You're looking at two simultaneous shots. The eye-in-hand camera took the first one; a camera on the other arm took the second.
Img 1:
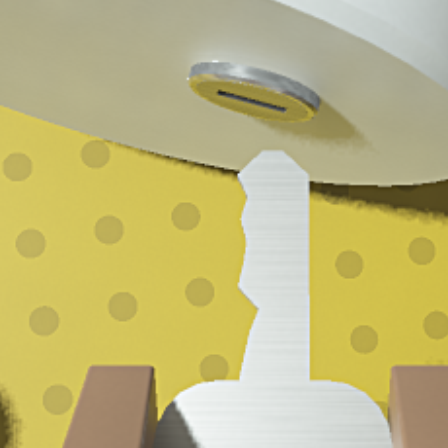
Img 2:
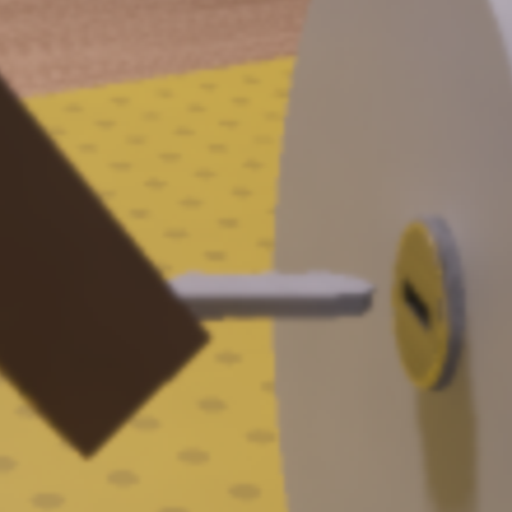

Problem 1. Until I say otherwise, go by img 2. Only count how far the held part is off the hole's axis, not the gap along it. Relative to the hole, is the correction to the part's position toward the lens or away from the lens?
Away from the lens
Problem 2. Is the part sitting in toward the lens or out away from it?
in
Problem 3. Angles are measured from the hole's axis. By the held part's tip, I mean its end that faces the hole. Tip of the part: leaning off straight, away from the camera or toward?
Away
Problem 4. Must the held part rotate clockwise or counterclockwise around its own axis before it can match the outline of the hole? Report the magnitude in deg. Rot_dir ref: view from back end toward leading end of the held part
clockwise, 8.2°
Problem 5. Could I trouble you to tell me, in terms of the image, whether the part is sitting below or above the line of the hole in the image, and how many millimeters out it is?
Above, 1.3 mm
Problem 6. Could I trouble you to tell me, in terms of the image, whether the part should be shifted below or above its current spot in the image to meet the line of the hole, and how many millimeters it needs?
Below, 1.3 mm
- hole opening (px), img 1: x=251, y=101
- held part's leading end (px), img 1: x=272, y=153
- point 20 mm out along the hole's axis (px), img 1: x=214, y=251
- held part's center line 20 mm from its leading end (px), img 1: x=272, y=312
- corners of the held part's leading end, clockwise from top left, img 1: x=262, y=151, x=283, y=151, x=283, y=156, x=262, y=156
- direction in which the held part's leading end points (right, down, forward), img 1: [0.00, -0.97, 0.23]
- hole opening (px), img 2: x=416, y=304
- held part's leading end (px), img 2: x=366, y=293
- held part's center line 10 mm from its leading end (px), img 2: x=273, y=294
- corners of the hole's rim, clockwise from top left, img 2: x=404, y=275, x=432, y=311, x=429, y=334, x=402, y=298
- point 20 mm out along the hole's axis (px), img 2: x=219, y=311
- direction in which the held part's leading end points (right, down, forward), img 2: [0.88, -0.08, 0.47]
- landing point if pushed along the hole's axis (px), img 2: x=432, y=291
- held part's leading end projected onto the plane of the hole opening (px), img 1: x=285, y=103
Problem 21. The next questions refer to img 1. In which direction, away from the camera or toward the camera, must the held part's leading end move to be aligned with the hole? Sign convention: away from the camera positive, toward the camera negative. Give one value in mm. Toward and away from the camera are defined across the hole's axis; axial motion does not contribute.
2.8
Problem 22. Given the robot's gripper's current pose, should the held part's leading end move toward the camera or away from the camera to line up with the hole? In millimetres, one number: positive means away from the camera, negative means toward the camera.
2.8
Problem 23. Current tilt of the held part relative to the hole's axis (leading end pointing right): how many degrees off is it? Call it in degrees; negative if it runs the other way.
-13.1
